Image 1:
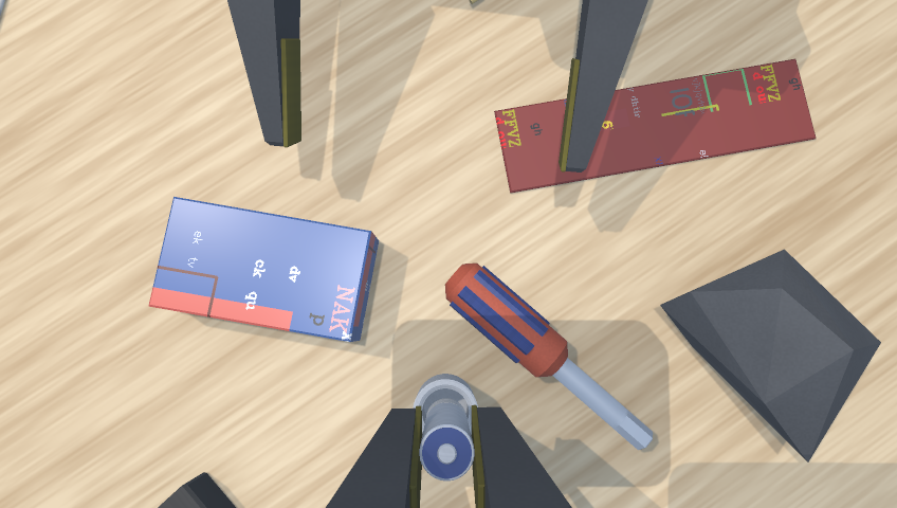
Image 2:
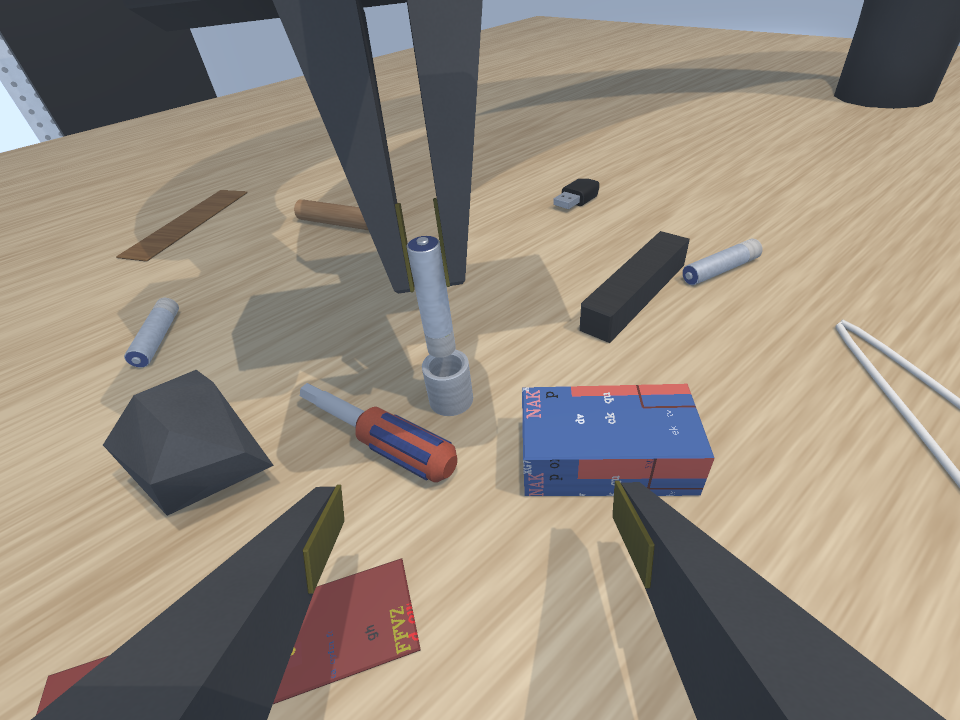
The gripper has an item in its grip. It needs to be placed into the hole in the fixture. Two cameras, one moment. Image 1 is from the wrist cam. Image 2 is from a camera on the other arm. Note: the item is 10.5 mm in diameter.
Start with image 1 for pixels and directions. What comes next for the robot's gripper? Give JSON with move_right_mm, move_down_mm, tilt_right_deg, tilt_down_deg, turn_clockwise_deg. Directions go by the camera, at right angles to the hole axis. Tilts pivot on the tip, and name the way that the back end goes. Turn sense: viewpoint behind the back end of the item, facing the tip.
{"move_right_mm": -0.2, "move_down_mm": -0.5, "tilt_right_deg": 0, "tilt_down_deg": 0, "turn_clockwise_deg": 0}
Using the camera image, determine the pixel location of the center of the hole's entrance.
[445, 412]
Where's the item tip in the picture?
[446, 418]
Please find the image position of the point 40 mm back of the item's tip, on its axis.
[446, 448]
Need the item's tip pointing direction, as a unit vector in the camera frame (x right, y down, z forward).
[-0.01, 0.12, 0.99]
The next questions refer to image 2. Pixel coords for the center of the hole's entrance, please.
[444, 363]
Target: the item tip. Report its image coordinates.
[441, 349]
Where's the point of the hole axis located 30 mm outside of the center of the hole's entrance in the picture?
[433, 298]
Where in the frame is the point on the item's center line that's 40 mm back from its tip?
[424, 254]
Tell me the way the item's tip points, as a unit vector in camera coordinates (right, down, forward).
[0.08, 0.74, 0.67]
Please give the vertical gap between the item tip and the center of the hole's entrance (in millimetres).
6.8 mm
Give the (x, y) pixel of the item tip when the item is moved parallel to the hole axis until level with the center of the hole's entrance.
[444, 362]
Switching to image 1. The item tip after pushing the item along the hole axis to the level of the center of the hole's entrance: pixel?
[446, 414]
